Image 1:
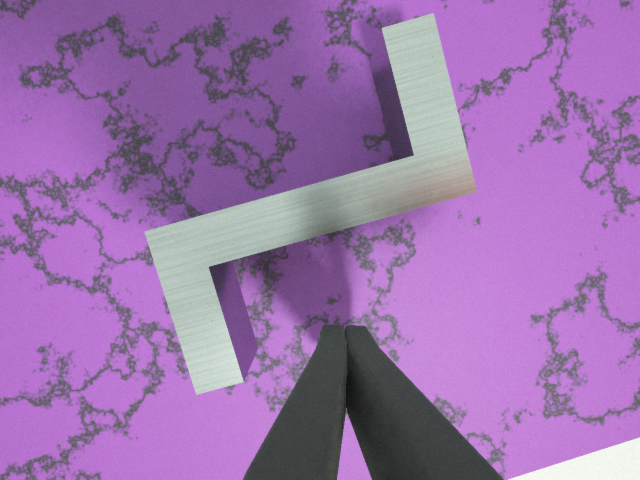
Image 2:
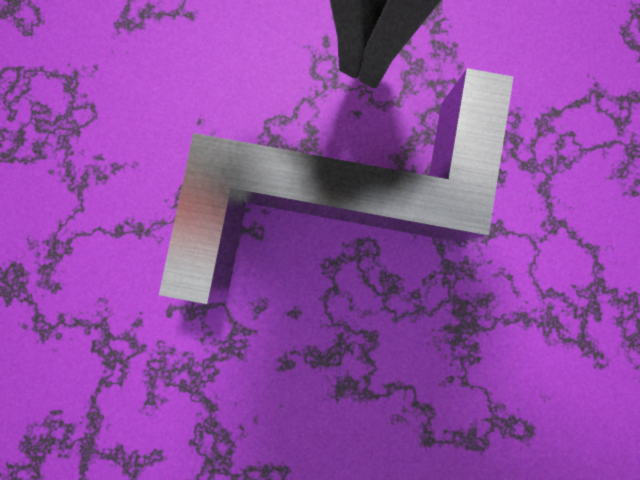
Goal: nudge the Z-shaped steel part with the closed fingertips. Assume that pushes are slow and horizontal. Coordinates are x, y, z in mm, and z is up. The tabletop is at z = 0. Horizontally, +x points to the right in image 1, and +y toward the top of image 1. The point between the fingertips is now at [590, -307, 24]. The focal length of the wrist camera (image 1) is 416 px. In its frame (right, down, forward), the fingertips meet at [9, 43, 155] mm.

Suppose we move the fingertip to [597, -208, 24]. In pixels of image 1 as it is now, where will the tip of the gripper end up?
[364, 82]

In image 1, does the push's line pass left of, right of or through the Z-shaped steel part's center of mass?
Right of it

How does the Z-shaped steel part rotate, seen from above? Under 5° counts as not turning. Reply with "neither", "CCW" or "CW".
CCW

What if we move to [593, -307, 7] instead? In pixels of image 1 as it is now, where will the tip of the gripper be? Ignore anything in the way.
[349, 340]

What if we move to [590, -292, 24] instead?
[343, 316]

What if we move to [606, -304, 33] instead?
[392, 357]

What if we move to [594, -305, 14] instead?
[352, 341]
